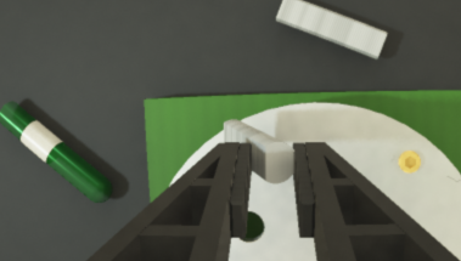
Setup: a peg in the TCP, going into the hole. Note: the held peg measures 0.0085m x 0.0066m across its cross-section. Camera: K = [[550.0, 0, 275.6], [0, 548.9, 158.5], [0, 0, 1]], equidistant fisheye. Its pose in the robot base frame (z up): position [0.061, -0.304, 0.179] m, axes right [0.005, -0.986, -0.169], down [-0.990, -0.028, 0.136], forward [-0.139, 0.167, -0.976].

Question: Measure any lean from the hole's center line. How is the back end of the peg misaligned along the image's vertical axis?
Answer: Tilted down
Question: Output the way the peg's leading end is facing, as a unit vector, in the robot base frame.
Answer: [0.07, 0.50, -0.86]
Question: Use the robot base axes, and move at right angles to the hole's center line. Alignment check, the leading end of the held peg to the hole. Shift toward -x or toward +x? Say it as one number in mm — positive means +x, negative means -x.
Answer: -26.3
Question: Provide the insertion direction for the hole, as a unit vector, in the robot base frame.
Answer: [0.00, 0.09, -1.00]
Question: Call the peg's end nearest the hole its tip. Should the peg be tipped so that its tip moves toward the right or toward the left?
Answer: Its tip should move toward the right.
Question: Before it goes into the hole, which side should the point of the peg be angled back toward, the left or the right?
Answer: It should be angled back toward the right.
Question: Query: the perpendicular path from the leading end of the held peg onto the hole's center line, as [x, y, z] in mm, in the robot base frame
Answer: [-26.3, -2.3, -0.1]
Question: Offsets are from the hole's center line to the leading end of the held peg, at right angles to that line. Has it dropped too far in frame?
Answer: No
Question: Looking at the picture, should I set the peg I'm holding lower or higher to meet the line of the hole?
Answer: lower
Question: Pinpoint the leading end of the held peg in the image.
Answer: [233, 136]
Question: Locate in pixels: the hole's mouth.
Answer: [248, 226]
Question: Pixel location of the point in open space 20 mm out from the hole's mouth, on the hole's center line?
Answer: [237, 247]
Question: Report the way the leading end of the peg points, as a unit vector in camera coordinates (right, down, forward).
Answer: [-0.34, -0.20, 0.92]
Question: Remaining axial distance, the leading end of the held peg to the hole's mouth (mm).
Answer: 11.4 mm
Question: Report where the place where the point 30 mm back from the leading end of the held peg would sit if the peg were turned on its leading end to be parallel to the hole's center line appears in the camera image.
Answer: [209, 150]
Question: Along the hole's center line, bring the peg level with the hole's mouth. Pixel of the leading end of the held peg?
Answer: [239, 132]
